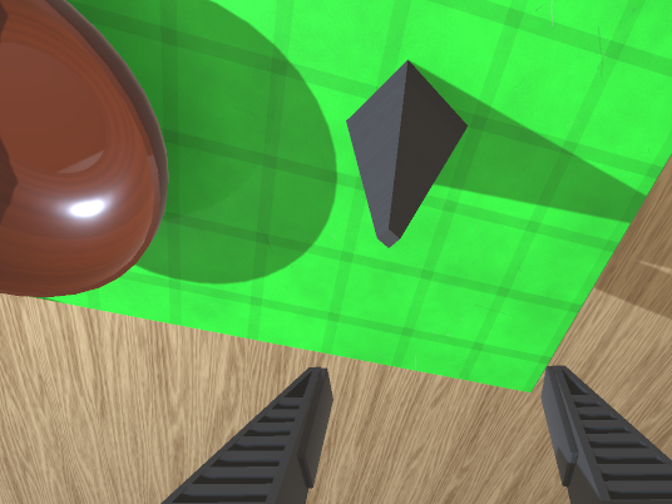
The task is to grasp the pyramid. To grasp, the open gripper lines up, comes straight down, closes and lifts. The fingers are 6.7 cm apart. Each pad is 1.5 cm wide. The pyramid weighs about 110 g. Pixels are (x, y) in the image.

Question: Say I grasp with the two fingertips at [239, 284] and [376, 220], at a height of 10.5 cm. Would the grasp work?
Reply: No
